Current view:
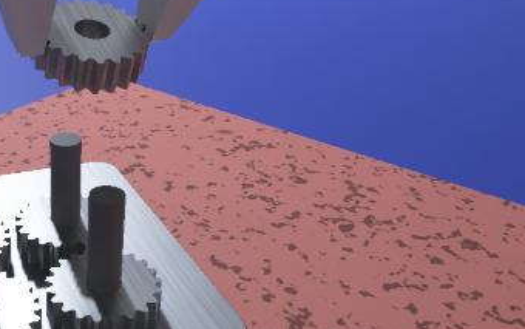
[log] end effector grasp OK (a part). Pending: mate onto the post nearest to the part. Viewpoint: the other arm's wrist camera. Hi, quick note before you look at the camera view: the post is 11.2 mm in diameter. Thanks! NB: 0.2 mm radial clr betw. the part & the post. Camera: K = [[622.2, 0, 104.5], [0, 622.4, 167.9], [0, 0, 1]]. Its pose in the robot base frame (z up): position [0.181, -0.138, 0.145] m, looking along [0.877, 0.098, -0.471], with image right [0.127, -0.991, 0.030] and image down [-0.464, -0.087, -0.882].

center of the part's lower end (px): (87, 59)
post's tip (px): (65, 139)
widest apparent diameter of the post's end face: 32 px
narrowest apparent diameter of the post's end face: 14 px
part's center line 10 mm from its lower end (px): (91, 32)
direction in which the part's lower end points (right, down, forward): [-0.16, 0.72, 0.68]
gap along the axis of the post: 2.94 cm
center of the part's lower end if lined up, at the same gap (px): (65, 58)
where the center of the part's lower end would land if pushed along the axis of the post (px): (85, 140)
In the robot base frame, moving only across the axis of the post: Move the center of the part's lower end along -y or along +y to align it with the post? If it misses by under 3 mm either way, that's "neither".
+y
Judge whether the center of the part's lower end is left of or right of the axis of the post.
right
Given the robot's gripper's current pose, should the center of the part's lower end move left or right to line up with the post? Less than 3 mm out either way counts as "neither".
left
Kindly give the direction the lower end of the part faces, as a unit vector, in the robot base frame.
[0.24, 0.16, -0.96]
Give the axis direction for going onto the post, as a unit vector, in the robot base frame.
[0.00, 0.00, -1.00]
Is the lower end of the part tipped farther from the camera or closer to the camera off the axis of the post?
farther
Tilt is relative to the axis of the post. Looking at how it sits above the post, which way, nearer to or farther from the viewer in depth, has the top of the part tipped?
Toward the viewer
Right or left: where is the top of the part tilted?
right
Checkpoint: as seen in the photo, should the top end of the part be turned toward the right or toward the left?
left
